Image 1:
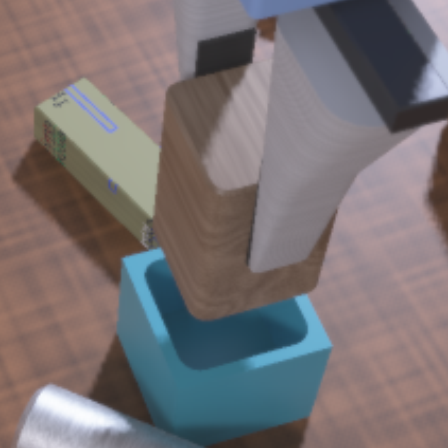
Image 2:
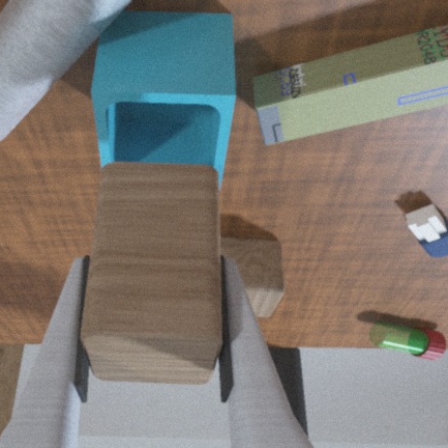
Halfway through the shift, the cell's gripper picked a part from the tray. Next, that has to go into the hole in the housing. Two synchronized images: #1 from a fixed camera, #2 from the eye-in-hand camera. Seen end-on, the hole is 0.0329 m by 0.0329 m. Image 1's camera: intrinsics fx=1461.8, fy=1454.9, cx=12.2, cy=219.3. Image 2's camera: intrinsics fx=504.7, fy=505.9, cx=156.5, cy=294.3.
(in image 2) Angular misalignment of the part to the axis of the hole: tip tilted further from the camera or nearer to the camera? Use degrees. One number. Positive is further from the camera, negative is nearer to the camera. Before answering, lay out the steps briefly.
If it were straight, the part would be seen about 51° from end-on
It's seen about 51° from end-on
Its rear end leans 51 - 51 = 0°
Final answer: 0

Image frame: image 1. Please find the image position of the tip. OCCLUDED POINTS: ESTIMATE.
(233, 254)

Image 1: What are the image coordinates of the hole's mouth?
(225, 301)

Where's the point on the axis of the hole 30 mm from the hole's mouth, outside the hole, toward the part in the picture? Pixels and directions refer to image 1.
(238, 231)

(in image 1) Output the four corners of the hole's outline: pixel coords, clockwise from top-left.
(138, 264), (261, 231), (315, 339), (186, 375)

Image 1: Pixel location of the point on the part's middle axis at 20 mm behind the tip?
(242, 204)

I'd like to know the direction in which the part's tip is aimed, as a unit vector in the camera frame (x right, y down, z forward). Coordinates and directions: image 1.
[0.02, 0.58, 0.82]

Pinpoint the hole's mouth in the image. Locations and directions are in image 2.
(162, 146)

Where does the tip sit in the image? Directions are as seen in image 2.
(159, 199)

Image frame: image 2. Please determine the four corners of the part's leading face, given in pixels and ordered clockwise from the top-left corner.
(103, 161), (216, 164), (207, 231), (112, 228)

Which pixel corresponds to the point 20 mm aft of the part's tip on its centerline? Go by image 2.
(156, 259)

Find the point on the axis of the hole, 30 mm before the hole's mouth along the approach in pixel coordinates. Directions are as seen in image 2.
(158, 227)

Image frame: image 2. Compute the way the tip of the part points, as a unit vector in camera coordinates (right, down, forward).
[0.04, -0.88, 0.48]

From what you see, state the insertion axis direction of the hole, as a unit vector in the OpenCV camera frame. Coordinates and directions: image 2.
[0.04, -0.88, 0.47]

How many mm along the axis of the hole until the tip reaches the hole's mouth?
20.6 mm

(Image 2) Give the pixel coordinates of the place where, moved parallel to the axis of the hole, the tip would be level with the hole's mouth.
(162, 145)

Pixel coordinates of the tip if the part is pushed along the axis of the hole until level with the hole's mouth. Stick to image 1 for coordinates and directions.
(224, 301)
